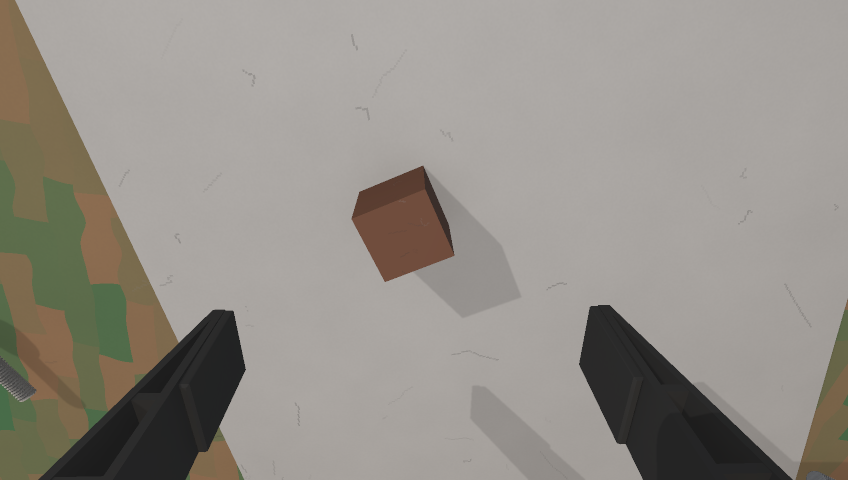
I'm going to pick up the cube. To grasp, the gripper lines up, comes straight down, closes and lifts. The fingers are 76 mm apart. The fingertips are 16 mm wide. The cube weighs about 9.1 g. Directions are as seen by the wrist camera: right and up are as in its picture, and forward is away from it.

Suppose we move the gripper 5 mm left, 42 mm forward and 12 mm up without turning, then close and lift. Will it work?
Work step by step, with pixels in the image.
Open fingertips: (276, 272) and (520, 270)
Their height above the table: 11 mm
Way in: clear.
The fingers overlap it by 11 mm from their tips.
They meet a corner or a slope.
That's too steep for friction to hold.
Answer: No

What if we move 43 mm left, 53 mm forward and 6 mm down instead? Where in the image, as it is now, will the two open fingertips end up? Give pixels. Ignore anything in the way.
(175, 323) and (403, 320)

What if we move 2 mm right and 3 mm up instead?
(251, 327) and (594, 322)

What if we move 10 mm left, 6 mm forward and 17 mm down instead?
(207, 405) and (530, 399)

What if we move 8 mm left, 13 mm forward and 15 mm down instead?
(228, 387) and (532, 382)

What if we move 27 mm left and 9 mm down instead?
(117, 378) and (462, 373)

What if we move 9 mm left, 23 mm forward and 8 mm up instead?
(240, 292) and (521, 289)
